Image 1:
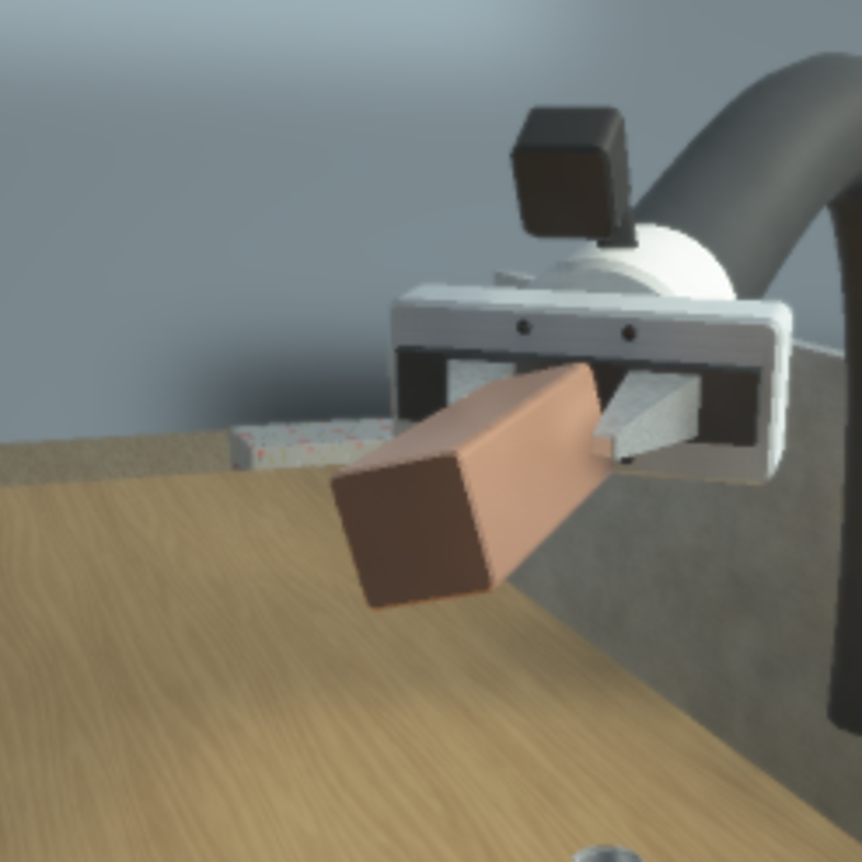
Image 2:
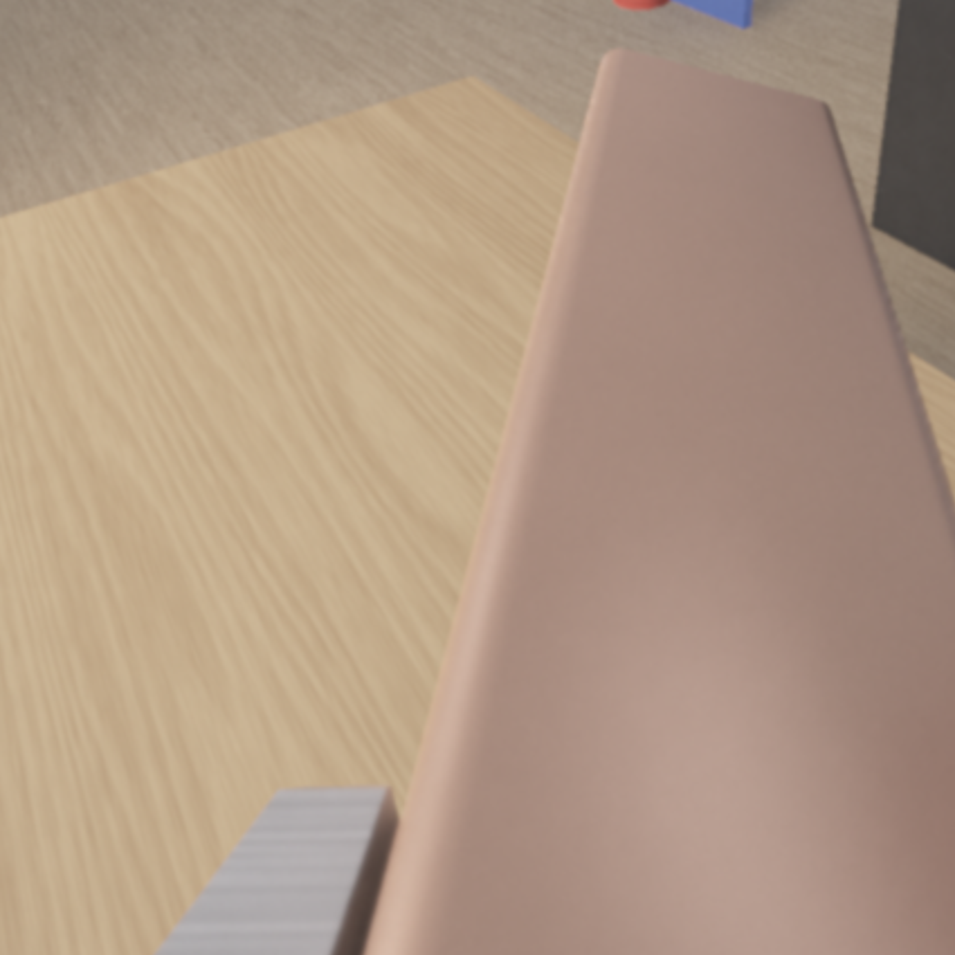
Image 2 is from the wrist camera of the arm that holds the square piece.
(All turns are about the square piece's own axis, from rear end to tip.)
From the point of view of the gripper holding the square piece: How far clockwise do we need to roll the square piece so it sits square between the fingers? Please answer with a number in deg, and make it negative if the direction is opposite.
-15
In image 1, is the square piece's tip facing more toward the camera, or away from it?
Toward
